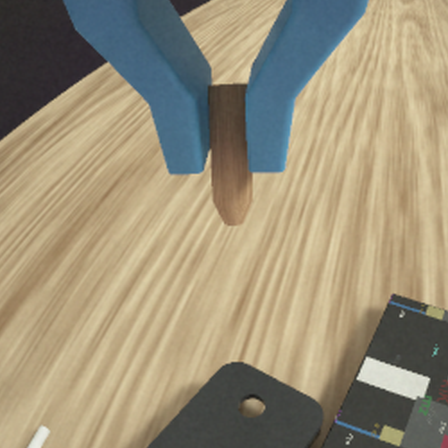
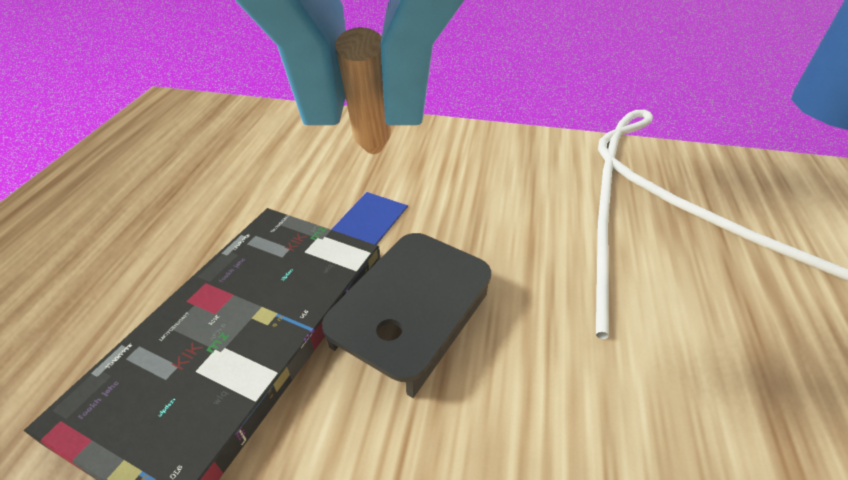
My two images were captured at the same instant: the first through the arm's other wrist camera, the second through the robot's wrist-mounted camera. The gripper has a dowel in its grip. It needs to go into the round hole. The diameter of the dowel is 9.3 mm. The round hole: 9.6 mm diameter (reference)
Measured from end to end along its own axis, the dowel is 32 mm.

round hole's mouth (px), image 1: (251, 405)
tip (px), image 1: (233, 222)
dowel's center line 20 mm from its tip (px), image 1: (230, 137)
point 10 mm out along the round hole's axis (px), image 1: (249, 389)
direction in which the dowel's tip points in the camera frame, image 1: [0.01, 0.91, 0.41]
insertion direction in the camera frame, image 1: [0.00, 0.72, 0.69]
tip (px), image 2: (373, 147)
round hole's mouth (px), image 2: (389, 329)
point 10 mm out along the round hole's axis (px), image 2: (387, 312)
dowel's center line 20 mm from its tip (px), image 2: (365, 89)
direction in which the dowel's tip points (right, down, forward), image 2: [-0.01, 0.45, 0.89]
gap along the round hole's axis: 78.1 mm
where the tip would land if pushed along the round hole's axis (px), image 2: (389, 330)
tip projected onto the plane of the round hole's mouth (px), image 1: (251, 405)
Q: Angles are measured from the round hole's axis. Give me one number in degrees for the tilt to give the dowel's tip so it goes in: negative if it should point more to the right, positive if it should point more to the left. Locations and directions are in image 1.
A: -2°
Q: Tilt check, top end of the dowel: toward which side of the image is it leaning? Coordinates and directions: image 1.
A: Right
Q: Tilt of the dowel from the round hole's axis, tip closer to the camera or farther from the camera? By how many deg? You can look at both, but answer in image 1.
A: 19 deg closer
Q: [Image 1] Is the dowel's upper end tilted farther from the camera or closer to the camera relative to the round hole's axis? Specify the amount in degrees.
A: 19 deg farther
